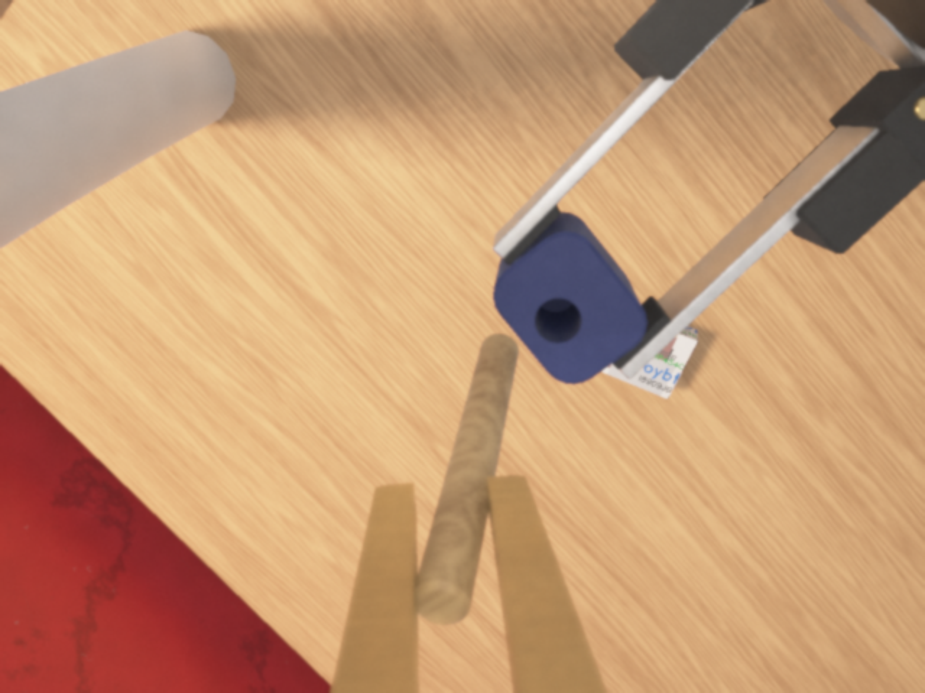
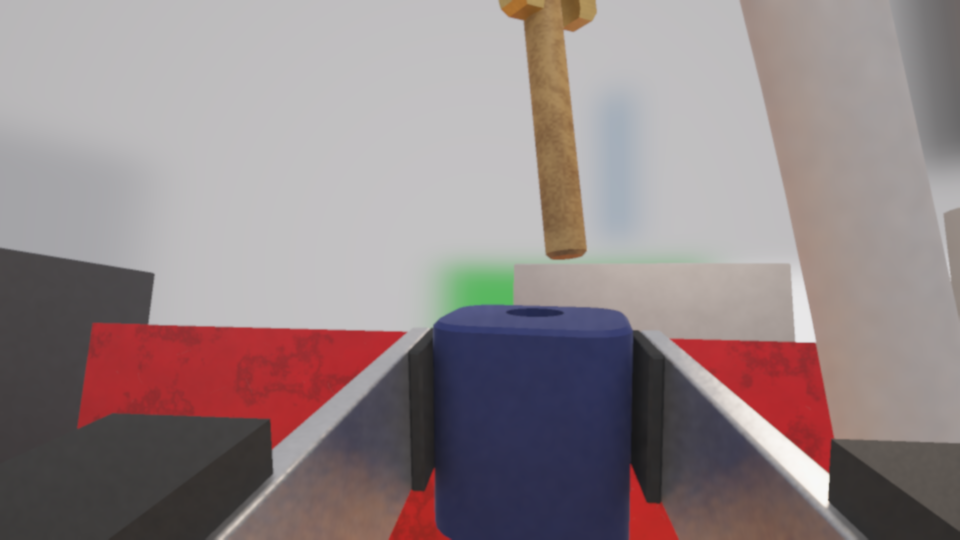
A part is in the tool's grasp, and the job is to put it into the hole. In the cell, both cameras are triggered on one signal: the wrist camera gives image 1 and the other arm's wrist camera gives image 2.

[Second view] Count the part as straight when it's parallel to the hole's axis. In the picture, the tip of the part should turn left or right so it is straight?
left
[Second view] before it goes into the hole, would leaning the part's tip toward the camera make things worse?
yes
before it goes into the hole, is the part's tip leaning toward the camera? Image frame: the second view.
yes
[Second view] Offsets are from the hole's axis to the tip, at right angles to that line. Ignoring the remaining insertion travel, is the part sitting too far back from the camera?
Yes.
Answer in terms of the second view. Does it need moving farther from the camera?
No.
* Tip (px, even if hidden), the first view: [500, 348]
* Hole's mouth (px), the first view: [558, 320]
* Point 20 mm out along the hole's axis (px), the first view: [560, 344]
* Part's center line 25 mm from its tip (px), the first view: [486, 406]
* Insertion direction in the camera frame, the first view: [0.08, -0.28, 0.96]
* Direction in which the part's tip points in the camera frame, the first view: [0.15, -0.47, 0.87]
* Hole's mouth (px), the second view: [534, 312]
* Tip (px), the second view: [566, 257]
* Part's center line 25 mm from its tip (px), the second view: [555, 144]
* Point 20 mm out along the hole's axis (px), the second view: [535, 205]
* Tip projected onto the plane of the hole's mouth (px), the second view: [566, 304]
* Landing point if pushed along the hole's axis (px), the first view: [501, 336]
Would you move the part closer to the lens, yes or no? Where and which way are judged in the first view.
Yes
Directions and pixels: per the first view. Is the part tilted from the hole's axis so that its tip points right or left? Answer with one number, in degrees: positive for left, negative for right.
-3.5
